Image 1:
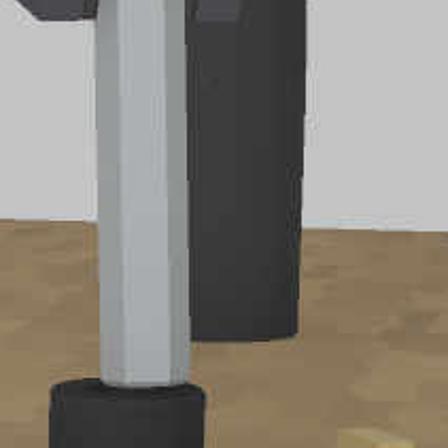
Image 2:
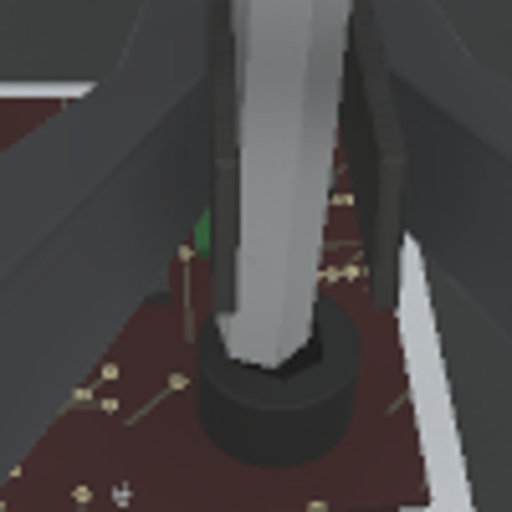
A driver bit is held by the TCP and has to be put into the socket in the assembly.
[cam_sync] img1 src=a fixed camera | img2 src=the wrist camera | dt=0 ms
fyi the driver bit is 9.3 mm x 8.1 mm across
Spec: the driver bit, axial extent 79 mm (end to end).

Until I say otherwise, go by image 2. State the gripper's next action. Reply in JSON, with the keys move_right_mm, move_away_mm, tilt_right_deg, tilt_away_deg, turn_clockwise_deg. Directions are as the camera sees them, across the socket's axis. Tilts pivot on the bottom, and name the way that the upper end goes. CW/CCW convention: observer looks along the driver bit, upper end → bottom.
{"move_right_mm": 1.7, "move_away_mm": -0.9, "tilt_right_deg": -1, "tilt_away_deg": 5, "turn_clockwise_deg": 11}
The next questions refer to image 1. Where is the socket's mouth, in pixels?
(127,388)
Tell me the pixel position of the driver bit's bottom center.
(145,384)
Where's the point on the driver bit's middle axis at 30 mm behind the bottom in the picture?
(140,95)
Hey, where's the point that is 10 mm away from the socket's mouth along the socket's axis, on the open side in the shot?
(130,294)
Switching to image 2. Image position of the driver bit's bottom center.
(262,333)
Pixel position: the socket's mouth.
(279,343)
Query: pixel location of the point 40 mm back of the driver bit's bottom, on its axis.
(283,93)
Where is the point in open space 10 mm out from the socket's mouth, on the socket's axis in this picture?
(282,286)
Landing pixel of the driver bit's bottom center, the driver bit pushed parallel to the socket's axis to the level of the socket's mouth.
(262,336)
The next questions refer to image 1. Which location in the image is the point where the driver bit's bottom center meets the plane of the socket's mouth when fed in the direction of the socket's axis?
(145,389)
